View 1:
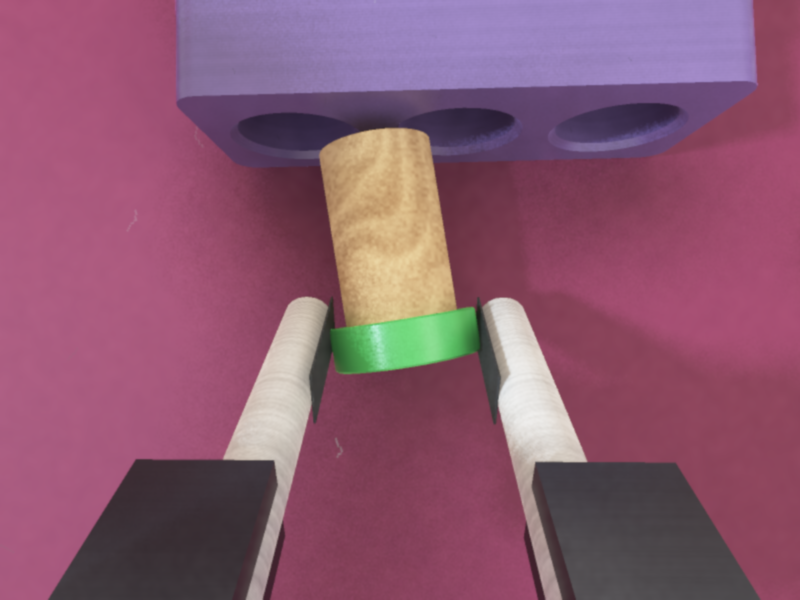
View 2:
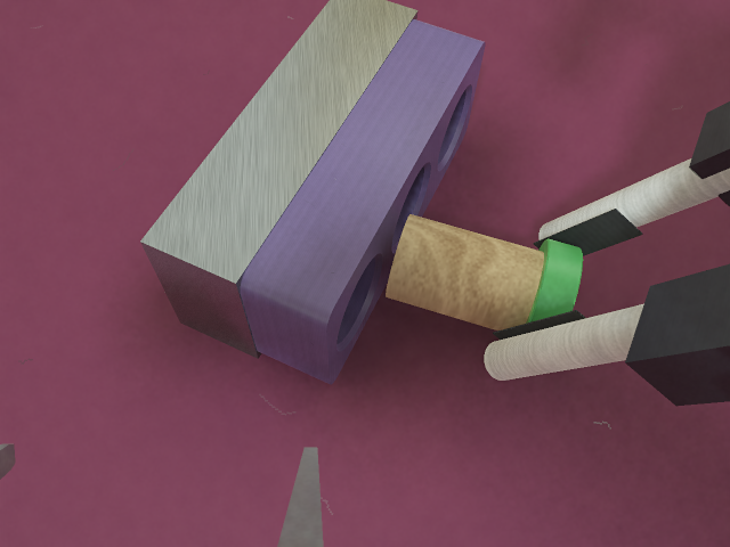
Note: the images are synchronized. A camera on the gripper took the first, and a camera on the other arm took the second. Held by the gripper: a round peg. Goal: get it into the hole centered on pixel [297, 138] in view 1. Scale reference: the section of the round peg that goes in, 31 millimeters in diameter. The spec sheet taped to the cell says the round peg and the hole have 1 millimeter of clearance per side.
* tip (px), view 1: (374, 149)
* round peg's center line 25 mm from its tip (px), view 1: (388, 237)
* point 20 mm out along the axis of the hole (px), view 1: (299, 208)
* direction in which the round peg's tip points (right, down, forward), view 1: [-0.16, -0.99, 0.02]
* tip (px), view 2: (398, 255)
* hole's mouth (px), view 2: (360, 302)
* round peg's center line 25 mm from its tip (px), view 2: (466, 275)
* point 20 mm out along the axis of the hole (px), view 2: (413, 325)
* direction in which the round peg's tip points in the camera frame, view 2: [-0.95, -0.28, 0.11]
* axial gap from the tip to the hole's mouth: 4 mm
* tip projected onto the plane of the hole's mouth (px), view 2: (386, 251)
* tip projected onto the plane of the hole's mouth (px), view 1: (374, 133)
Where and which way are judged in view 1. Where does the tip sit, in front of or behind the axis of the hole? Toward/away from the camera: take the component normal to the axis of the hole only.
in front
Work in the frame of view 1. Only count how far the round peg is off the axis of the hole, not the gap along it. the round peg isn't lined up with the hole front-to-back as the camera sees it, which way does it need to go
back, away from the camera
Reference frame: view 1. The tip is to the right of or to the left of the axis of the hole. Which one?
right
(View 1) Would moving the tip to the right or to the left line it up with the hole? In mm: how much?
21 mm left
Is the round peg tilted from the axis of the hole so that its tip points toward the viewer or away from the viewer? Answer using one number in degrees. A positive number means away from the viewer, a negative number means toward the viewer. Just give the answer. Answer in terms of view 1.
-1
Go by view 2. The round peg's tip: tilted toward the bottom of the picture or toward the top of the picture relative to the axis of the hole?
down
